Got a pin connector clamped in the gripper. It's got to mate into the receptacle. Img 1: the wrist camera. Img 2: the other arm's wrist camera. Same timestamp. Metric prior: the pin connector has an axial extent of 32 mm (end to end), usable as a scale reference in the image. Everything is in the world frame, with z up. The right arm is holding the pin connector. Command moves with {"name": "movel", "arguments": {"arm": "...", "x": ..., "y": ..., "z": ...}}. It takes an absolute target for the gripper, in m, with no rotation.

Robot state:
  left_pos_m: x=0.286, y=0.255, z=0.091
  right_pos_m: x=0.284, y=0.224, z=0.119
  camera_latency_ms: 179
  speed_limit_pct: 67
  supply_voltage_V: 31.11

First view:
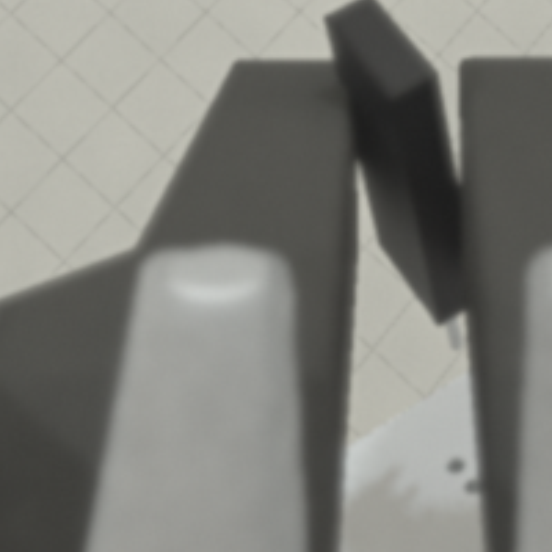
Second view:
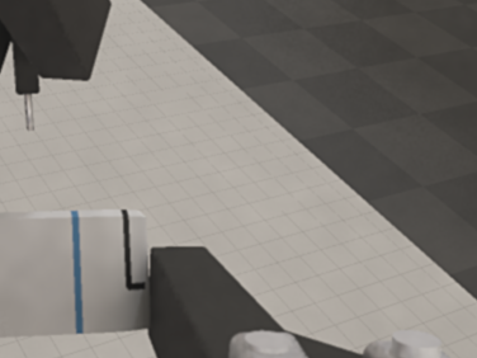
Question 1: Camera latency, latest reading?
179 ms
